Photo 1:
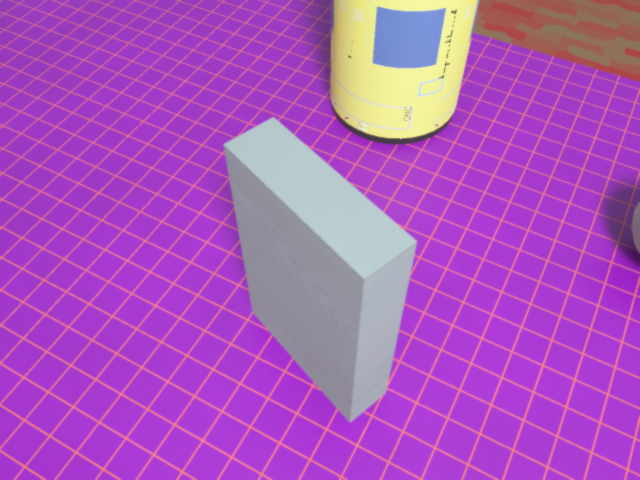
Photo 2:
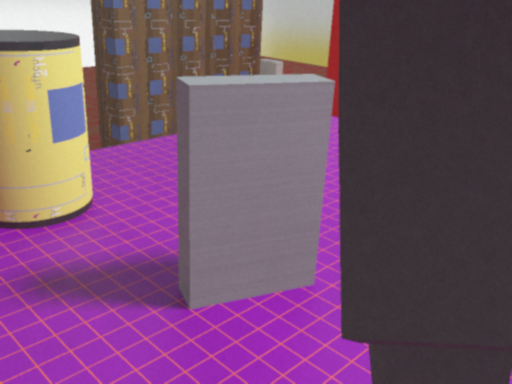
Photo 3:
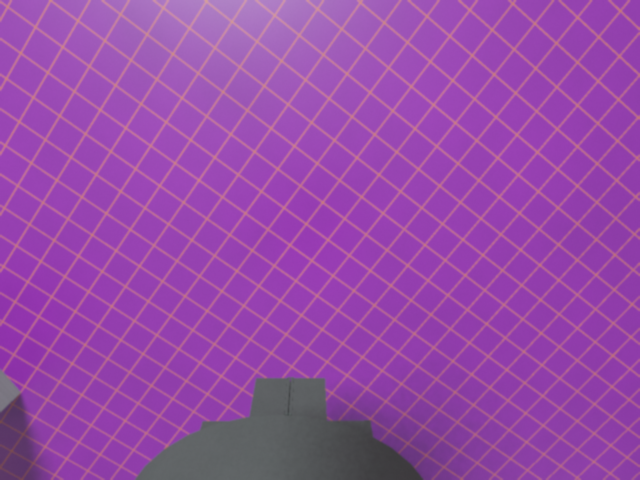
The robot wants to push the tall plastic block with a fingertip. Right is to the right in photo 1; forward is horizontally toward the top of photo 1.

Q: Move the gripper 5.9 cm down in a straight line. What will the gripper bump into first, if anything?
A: Nothing
